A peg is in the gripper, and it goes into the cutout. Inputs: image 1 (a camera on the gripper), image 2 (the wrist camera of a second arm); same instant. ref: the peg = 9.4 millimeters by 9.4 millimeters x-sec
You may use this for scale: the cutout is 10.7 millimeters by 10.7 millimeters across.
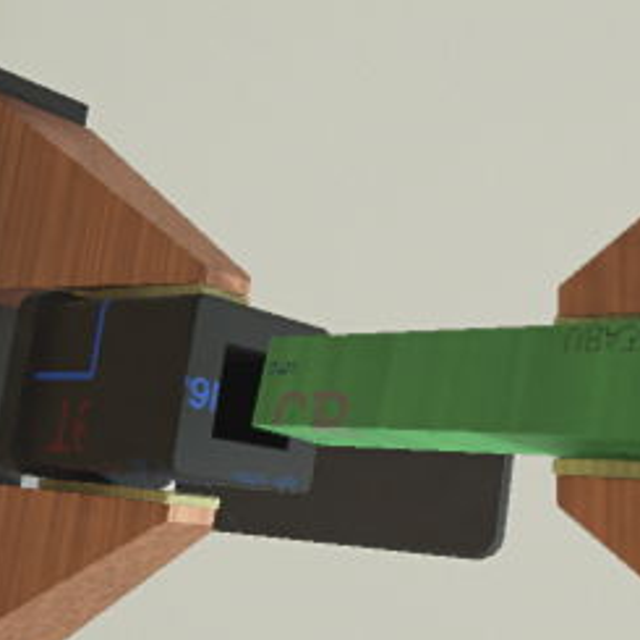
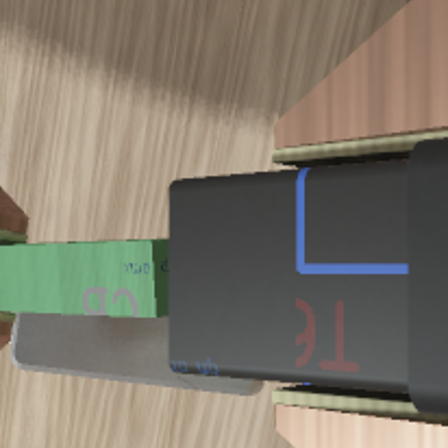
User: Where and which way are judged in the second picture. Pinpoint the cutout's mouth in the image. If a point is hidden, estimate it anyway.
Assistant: (230, 276)
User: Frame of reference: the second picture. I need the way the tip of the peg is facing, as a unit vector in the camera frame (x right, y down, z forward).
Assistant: [0.78, 0.00, -0.63]
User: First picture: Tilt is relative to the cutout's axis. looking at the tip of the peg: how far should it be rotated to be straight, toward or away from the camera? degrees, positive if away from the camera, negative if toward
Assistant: -2°
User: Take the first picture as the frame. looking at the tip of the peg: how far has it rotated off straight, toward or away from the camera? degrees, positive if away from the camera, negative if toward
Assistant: +2°
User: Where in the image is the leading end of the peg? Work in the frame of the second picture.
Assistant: (182, 276)
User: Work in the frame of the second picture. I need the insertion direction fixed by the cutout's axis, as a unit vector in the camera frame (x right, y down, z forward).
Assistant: [0.80, 0.00, -0.60]
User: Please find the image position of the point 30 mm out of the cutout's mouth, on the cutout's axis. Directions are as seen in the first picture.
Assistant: (453, 401)
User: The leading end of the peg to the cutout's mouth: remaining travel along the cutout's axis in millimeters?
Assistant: 12 mm
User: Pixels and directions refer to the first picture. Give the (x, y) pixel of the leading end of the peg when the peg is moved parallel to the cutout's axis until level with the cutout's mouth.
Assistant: (227, 391)
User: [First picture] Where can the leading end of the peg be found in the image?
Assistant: (297, 392)
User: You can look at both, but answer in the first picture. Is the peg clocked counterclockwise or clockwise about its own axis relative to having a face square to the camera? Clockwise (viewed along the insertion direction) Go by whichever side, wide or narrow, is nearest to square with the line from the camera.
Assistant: Clockwise
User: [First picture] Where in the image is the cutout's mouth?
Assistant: (257, 397)
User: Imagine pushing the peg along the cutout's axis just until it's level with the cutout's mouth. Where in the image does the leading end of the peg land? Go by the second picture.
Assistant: (254, 276)
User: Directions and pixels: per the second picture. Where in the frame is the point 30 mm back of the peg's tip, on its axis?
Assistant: (38, 275)
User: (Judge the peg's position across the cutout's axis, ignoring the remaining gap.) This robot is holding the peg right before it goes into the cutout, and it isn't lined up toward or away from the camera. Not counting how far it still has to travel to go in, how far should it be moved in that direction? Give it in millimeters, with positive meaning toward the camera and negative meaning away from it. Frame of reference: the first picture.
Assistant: -4 mm
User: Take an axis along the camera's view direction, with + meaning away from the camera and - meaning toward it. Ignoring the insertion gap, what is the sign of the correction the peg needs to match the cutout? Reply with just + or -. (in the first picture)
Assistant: +
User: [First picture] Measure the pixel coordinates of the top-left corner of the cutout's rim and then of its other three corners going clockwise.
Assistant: (227, 342), (299, 361), (287, 449), (212, 437)
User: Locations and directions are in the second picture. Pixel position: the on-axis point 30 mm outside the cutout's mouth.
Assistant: (59, 276)
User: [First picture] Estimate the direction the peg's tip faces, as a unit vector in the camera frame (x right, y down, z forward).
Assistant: [-0.80, 0.00, 0.60]
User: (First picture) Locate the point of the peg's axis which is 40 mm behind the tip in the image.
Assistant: (600, 393)
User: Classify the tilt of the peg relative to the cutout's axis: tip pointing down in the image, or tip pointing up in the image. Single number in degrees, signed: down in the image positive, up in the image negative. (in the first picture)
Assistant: 0
